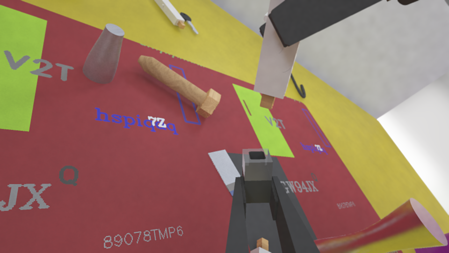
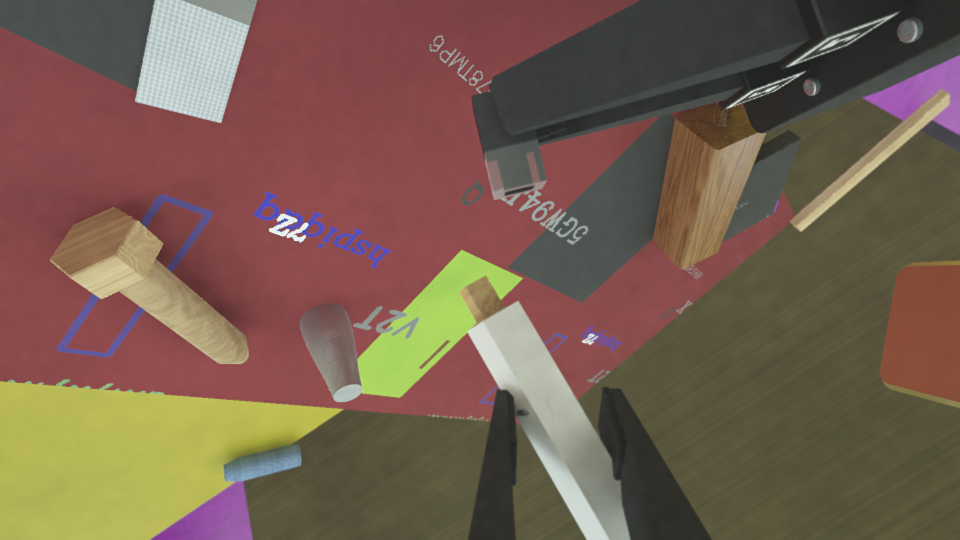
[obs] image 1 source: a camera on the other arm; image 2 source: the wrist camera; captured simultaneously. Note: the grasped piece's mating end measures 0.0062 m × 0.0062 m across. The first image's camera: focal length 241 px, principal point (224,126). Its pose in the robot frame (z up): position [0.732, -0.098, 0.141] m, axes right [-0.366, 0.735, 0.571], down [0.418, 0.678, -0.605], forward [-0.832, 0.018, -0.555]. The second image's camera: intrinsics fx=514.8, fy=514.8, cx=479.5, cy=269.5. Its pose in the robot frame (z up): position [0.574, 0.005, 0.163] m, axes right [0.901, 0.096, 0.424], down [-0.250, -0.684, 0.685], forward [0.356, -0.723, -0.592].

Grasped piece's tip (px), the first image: (266,105)
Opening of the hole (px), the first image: (257,155)
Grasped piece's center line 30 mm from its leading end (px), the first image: (280,49)
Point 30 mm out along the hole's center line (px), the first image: (259,95)
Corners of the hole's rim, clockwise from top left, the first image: (249,151), (263,151), (265,158), (250,159)
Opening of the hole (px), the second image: (519,190)
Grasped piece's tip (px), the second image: (472,283)
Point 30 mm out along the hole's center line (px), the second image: (546,306)
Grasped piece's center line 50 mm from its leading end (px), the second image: (581,471)
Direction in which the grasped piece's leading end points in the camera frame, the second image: [-0.50, -0.86, 0.10]
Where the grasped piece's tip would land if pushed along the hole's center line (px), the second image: (453,202)
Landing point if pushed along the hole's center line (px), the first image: (264,139)
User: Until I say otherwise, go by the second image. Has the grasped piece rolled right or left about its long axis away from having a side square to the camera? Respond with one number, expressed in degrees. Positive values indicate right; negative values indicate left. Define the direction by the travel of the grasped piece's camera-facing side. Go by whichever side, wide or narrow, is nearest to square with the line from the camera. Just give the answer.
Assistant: 19
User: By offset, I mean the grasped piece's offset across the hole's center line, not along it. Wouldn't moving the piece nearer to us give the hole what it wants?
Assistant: No
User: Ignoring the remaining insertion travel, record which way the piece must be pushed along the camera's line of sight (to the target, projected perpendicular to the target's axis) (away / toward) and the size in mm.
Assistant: Away, 6.9 mm
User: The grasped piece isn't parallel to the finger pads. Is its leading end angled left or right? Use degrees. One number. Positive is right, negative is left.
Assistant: -30
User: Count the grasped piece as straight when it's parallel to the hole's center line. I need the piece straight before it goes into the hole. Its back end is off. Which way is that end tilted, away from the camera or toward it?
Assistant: Toward the camera.
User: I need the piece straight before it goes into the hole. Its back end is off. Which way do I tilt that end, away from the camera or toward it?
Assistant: Away from the camera.
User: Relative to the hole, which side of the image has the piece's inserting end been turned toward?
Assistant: Left
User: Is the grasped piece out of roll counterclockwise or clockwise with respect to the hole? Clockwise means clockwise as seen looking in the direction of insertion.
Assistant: Clockwise
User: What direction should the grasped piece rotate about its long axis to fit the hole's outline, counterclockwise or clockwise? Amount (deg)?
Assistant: Counterclockwise, 21°
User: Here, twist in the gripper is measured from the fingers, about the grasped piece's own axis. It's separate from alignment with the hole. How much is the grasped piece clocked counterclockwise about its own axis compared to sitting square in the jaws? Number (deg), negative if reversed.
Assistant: -19
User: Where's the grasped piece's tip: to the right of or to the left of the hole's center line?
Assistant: Left
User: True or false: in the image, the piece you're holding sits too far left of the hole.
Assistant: True
